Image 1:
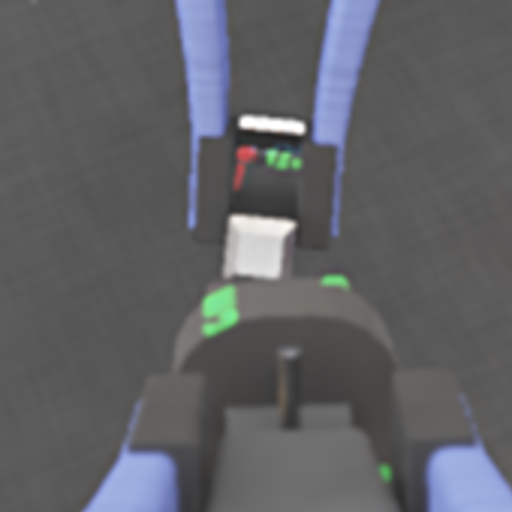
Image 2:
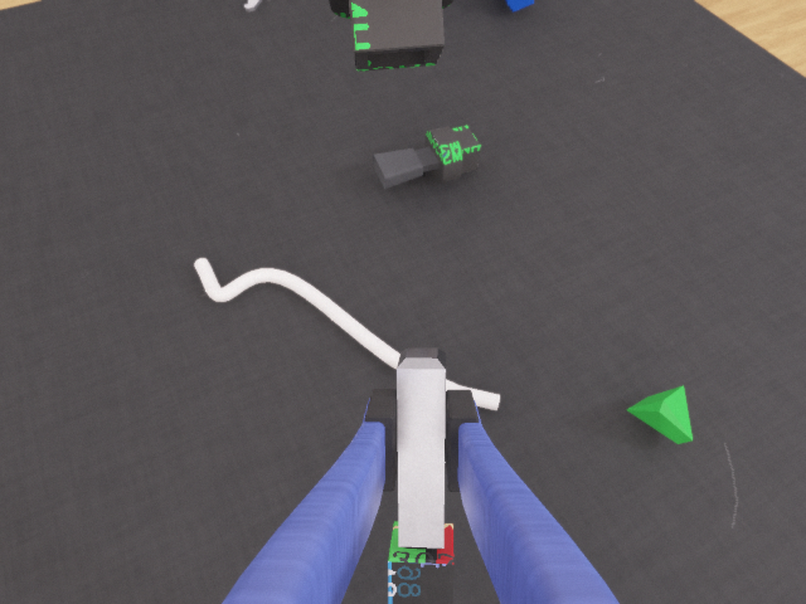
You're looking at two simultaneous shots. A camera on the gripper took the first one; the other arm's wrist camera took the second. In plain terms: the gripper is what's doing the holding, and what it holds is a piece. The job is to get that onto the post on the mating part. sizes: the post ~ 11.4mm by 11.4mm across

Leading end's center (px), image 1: (279, 345)
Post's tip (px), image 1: (259, 254)
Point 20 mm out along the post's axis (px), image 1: (254, 286)
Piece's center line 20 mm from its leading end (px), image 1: (287, 415)
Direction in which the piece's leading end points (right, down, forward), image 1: [-0.04, -0.26, 0.97]
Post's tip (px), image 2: (422, 352)
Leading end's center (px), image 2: (398, 59)
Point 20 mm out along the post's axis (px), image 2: (422, 271)
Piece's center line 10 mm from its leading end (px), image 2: (393, 7)
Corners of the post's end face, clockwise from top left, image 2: (407, 347), (437, 348), (437, 358), (405, 357)
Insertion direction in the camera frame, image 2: [0.01, 0.97, 0.25]
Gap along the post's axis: 65.5 mm
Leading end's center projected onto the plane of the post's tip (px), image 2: (401, 360)
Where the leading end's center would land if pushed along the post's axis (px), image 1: (289, 225)
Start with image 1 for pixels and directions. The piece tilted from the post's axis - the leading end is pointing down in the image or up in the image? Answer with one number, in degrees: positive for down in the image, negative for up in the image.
-5
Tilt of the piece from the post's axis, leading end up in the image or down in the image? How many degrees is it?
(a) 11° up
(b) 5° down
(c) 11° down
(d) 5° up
d
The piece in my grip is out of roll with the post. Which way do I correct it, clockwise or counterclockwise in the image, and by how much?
Clockwise, by 7°.
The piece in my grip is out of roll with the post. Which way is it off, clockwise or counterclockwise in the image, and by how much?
Counterclockwise, by 7°.
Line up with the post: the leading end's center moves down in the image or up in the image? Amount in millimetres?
5.1 mm down
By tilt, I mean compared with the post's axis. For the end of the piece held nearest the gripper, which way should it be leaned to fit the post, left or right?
left
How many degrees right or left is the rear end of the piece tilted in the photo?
4° right.
